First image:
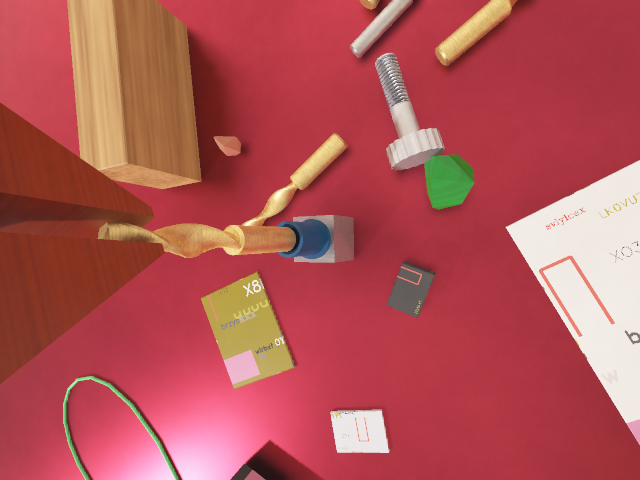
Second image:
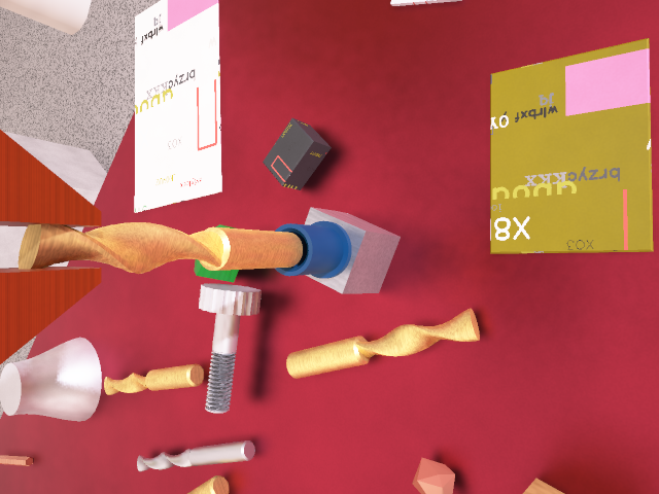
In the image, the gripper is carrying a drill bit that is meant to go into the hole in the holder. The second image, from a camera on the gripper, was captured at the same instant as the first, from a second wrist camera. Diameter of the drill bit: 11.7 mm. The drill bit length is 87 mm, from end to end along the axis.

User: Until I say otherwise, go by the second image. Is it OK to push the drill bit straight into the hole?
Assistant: Yes. It's lined up and straight, so push it straight in.
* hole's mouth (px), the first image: (287, 239)
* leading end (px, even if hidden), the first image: (286, 239)
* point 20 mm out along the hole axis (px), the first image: (261, 239)
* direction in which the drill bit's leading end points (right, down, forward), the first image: [0.47, -0.01, 0.89]
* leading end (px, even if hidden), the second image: (289, 249)
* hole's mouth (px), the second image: (289, 249)
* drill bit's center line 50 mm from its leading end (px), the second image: (179, 248)
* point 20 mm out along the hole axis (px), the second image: (253, 249)
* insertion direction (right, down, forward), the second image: [0.47, 0.00, 0.88]
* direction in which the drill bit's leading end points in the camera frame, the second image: [0.47, 0.01, 0.88]
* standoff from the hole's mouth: 0 mm
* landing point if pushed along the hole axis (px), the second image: (290, 249)
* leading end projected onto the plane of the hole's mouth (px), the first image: (287, 239)
